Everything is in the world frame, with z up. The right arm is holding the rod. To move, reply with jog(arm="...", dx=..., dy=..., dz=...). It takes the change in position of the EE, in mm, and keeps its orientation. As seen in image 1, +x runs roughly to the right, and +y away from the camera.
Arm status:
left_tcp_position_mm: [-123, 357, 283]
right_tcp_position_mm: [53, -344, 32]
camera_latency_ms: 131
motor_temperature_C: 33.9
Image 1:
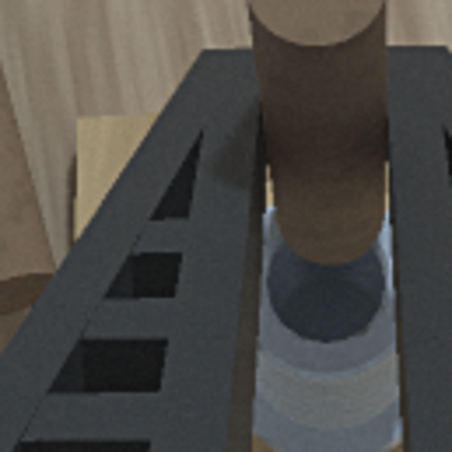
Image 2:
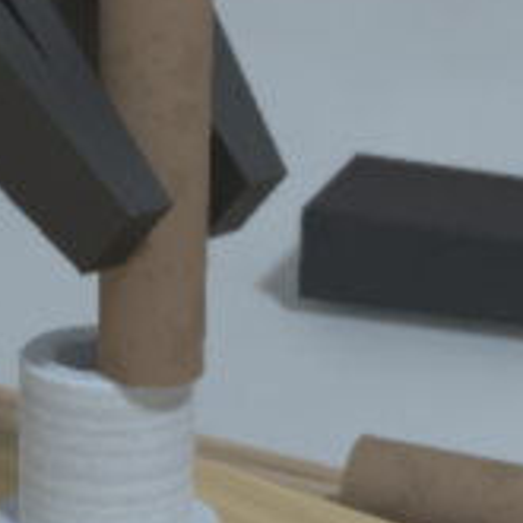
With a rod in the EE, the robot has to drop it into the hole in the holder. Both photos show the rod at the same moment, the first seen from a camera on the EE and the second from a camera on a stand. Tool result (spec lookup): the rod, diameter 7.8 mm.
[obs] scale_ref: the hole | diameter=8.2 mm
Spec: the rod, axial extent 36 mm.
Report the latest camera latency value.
131 ms
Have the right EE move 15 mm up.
jog(arm="right", dx=0, dy=0, dz=15)
